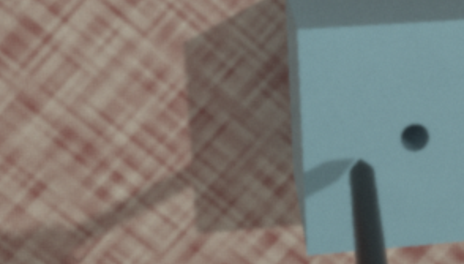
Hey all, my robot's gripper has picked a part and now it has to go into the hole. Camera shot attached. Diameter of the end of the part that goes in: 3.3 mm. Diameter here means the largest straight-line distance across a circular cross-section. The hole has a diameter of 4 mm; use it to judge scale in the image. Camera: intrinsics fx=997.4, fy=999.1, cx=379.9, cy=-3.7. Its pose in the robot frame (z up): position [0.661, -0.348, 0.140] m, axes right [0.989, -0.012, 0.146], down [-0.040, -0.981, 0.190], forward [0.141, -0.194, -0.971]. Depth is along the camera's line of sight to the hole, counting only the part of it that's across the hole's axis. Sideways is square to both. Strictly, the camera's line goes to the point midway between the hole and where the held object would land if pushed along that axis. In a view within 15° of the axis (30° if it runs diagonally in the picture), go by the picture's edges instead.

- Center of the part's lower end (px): (360, 160)
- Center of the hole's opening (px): (414, 137)
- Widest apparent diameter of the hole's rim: 29 px
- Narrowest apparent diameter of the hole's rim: 27 px
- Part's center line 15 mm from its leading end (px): (365, 206)
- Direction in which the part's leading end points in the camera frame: [-0.06, -0.20, 0.98]
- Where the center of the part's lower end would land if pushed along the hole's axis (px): (358, 156)

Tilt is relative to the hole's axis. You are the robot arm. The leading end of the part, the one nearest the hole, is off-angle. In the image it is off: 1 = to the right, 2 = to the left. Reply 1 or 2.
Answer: 1

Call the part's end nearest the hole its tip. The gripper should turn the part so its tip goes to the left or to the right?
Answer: So the tip goes to the left.

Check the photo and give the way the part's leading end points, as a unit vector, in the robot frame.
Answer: [0.09, 0.01, -1.00]

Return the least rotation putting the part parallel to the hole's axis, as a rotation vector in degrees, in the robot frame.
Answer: [-1, 5, 0]

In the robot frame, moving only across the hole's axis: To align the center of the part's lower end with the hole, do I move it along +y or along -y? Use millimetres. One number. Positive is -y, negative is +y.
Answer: -2.1

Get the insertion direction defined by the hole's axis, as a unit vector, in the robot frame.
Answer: [0.00, 0.00, -1.00]
